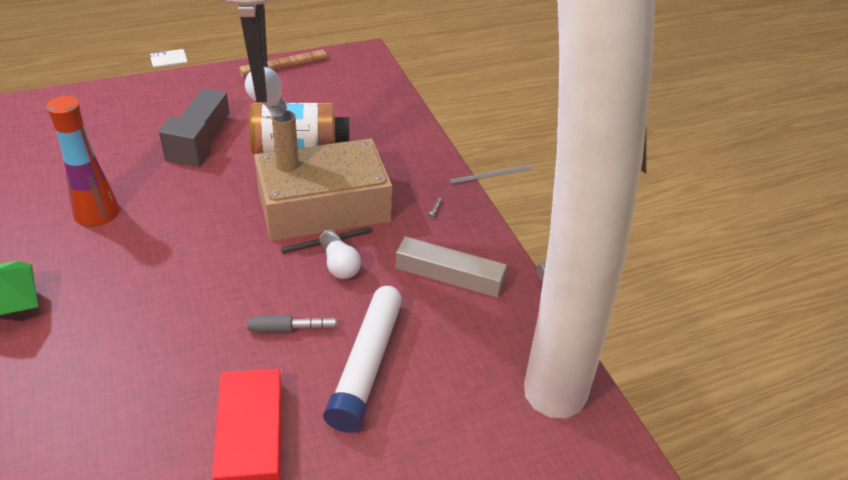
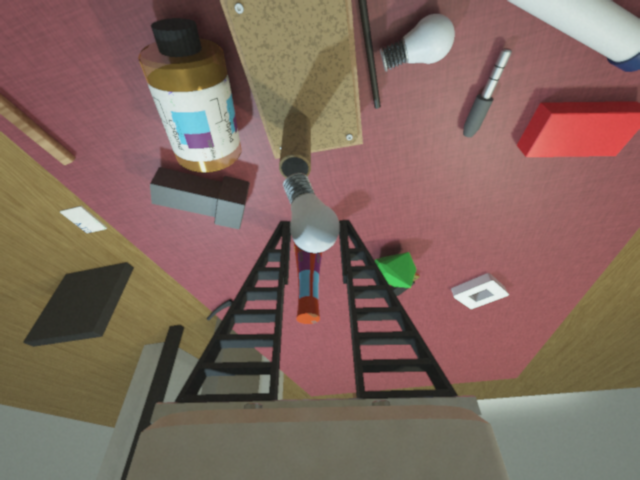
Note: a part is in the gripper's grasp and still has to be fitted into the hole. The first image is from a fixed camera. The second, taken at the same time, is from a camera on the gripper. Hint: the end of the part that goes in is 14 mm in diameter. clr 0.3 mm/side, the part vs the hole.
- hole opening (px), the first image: (283, 116)
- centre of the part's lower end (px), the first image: (277, 109)
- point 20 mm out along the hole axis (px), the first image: (281, 92)
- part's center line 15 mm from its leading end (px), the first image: (270, 97)
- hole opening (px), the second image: (294, 168)
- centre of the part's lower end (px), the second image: (295, 181)
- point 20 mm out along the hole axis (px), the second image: (293, 193)
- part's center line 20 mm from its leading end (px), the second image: (308, 212)
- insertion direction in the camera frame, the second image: [-0.02, -0.76, 0.65]
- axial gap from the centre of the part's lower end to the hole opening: 6.0 mm
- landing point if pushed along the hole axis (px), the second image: (295, 174)
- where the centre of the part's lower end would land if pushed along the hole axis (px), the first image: (278, 116)

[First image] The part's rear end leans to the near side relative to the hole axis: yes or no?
yes

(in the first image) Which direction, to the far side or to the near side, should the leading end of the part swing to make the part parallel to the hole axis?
near side

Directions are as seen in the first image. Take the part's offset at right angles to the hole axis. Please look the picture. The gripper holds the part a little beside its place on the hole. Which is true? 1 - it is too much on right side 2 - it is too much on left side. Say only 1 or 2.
2

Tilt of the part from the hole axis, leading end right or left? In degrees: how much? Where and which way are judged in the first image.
16.2 degrees right
